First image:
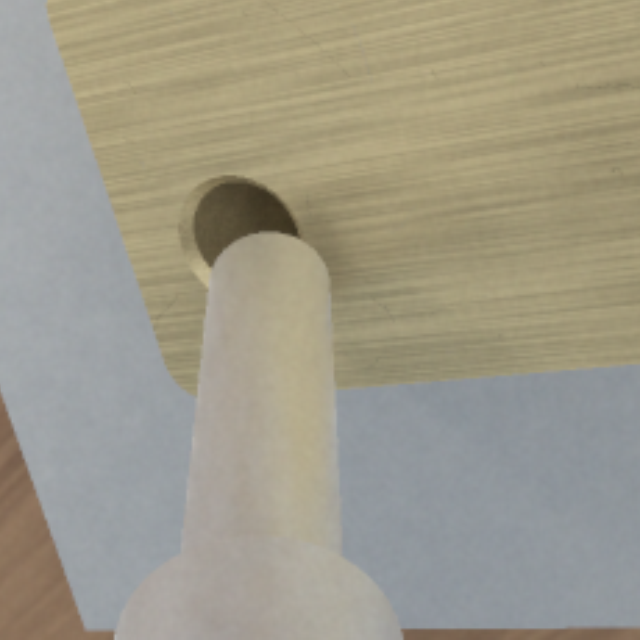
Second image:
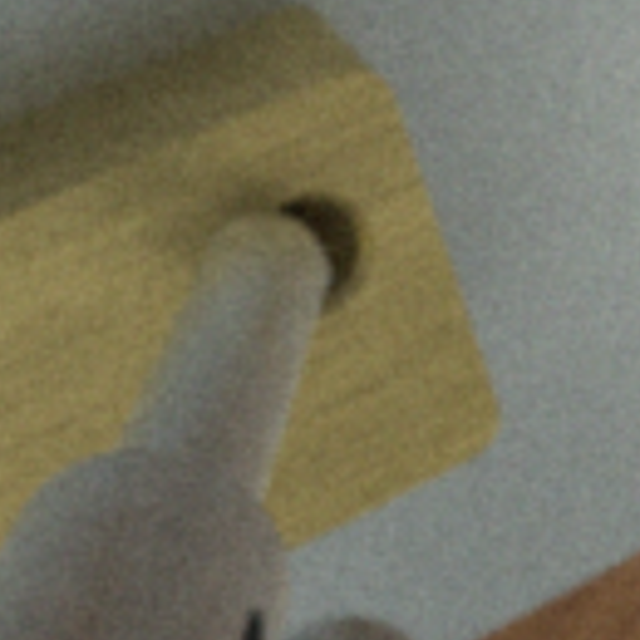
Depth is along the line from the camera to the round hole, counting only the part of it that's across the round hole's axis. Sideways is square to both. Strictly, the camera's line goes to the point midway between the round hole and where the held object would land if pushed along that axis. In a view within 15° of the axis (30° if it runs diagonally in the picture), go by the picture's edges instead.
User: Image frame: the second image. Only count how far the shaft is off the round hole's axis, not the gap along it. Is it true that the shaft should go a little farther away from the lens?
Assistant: Yes
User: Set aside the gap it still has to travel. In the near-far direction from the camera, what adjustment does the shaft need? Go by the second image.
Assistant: Move it farther from the camera.
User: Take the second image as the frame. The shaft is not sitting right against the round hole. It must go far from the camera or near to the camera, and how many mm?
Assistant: Far from the camera, by 4.2 mm.
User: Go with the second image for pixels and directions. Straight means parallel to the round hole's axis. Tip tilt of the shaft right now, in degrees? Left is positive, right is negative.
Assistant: -20°
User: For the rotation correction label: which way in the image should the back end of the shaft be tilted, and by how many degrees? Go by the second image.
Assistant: Right, 20°
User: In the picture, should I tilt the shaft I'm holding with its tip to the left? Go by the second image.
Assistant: Yes
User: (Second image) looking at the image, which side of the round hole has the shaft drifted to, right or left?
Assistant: left
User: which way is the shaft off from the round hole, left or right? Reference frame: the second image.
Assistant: left
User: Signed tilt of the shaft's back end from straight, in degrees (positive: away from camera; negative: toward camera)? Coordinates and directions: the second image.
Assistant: -13°
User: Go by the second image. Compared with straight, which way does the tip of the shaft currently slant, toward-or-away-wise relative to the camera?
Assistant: Away from the camera
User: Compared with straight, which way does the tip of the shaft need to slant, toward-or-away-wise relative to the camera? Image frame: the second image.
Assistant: Toward the camera
